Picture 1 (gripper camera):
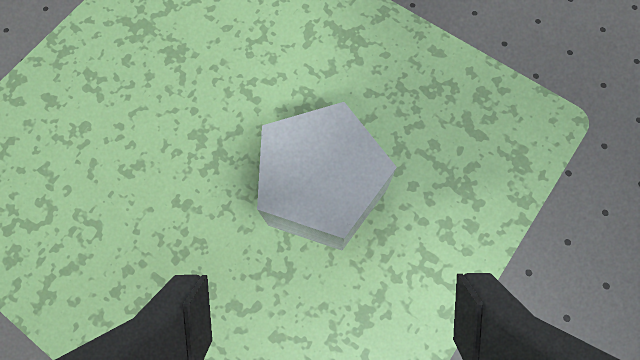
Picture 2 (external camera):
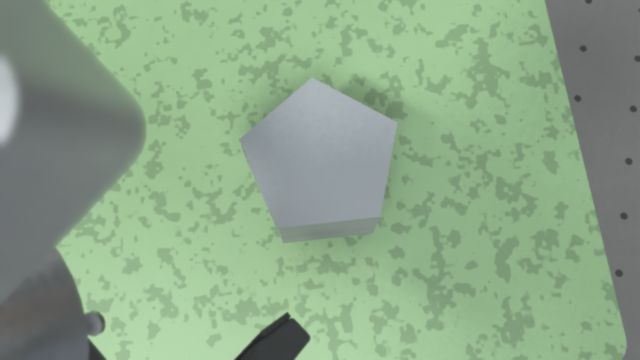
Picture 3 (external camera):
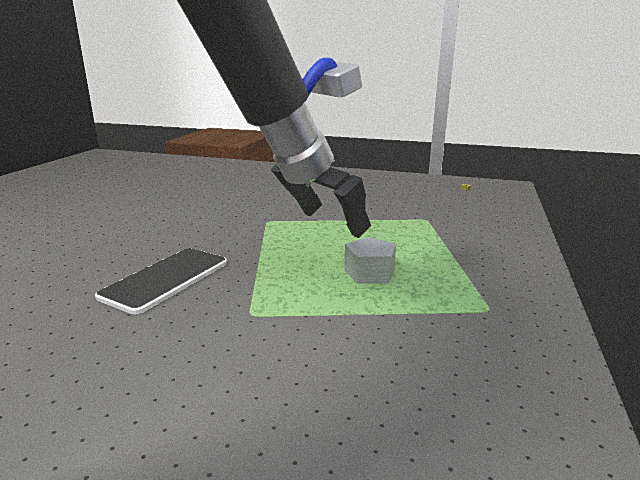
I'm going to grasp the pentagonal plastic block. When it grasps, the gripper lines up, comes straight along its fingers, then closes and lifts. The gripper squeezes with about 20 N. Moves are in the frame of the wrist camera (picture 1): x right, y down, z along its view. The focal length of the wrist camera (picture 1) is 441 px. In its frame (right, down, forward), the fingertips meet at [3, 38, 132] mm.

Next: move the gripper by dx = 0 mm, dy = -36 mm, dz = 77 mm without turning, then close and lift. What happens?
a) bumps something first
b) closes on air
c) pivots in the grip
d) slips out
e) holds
e

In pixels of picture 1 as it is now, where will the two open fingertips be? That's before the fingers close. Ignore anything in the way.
[249, 185] and [404, 183]
